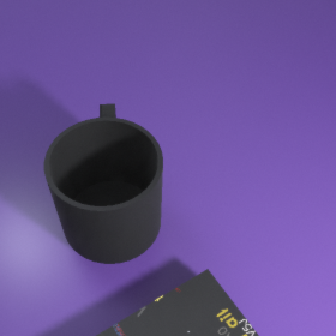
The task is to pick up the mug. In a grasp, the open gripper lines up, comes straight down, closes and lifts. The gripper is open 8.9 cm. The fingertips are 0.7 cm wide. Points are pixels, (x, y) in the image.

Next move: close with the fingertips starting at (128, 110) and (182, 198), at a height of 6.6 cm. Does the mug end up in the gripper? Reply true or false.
false
